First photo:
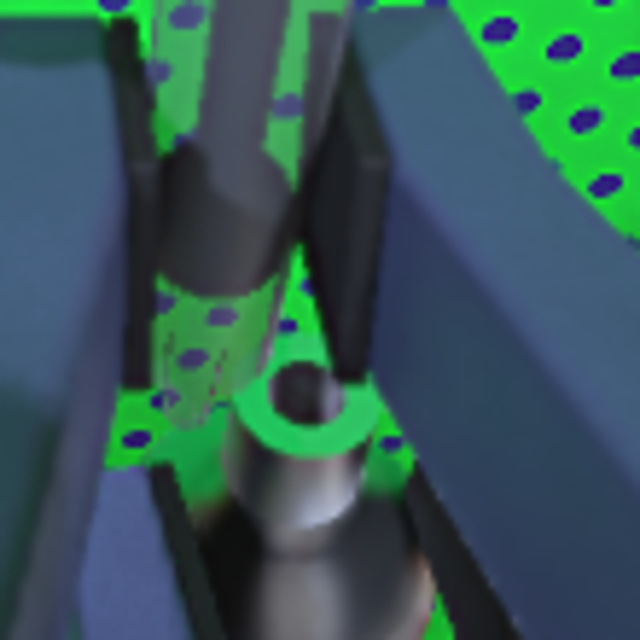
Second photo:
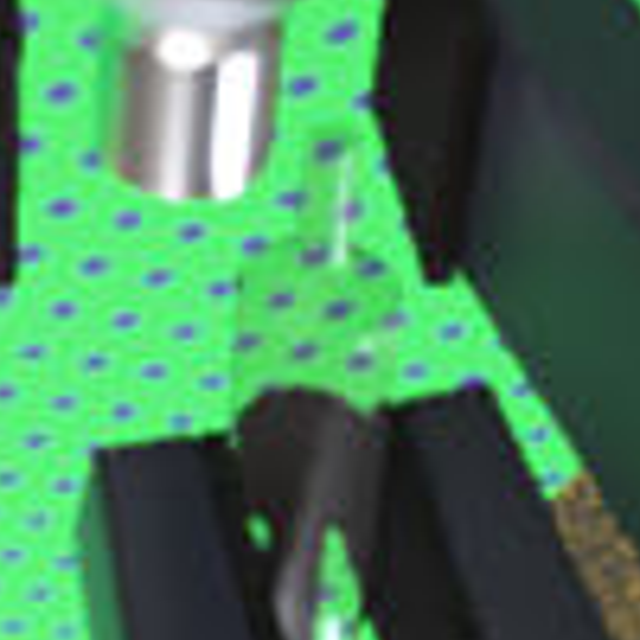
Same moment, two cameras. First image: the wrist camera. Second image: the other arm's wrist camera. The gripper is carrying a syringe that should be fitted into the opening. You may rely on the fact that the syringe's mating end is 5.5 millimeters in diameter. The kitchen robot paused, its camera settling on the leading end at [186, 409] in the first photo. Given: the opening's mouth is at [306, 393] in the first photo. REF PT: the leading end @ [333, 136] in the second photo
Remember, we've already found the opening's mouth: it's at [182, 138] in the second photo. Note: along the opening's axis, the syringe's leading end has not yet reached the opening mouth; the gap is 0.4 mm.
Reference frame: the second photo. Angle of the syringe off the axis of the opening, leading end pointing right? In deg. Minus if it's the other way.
-2.1

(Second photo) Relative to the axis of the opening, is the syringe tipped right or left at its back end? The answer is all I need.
Right

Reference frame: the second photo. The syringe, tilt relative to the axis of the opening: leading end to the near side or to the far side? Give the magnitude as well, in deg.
Far side, 4.9 deg
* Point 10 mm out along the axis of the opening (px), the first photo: [318, 337]
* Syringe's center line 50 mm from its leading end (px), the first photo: [233, 119]
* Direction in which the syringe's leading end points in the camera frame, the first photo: [0.03, 0.58, 0.81]
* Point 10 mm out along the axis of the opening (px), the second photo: [174, 228]
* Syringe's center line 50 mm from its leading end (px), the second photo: [292, 571]
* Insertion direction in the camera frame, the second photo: [0.00, -0.81, -0.59]
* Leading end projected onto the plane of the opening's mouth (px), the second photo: [333, 133]
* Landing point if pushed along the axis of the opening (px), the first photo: [185, 411]

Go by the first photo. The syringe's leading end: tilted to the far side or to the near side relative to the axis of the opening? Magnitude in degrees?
Far side, 5.2 deg

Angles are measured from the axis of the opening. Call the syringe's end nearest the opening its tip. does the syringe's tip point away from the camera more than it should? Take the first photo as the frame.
yes

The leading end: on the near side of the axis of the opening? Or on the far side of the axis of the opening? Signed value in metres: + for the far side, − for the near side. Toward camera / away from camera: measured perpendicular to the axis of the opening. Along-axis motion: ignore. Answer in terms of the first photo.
-0.0048

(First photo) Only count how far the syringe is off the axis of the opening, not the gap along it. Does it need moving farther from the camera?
Yes.
